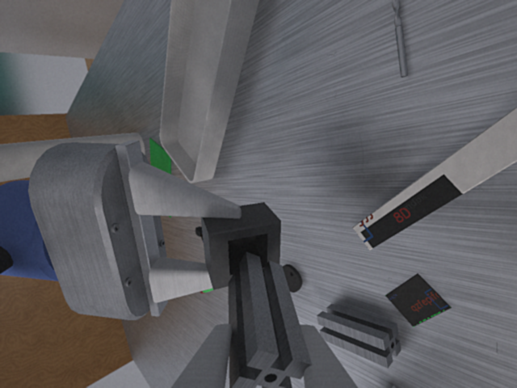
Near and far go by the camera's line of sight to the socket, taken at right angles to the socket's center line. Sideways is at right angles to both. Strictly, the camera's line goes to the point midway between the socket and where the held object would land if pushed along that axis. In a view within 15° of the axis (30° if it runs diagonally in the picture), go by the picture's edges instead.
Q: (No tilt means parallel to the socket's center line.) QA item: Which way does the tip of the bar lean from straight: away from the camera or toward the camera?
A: The tip leans 6° away from the camera.
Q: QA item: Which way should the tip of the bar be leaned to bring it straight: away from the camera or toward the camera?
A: The tip should be leaned 6° toward the camera.
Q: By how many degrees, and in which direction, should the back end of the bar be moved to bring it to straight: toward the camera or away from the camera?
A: 6°, away from the camera
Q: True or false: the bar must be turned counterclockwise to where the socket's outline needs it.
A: True
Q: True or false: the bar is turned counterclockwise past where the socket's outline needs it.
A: False
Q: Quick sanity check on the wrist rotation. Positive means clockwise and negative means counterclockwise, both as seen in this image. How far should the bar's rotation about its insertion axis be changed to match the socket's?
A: -28°
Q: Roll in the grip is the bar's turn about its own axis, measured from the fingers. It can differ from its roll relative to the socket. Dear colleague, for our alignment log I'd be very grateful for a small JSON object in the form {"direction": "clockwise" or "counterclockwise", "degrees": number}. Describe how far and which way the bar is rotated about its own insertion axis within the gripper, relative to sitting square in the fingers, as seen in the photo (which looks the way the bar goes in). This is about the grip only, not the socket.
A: {"direction": "clockwise", "degrees": 28}
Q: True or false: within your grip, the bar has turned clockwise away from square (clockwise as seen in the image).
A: True
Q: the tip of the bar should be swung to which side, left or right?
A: left
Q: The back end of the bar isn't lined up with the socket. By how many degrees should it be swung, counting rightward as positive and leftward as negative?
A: +12°
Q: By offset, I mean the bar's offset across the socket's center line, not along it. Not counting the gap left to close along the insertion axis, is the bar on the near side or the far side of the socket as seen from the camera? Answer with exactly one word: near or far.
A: far
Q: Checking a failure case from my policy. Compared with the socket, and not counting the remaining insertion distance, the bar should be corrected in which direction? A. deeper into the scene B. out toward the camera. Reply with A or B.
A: B
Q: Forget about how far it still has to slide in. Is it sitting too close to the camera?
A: No
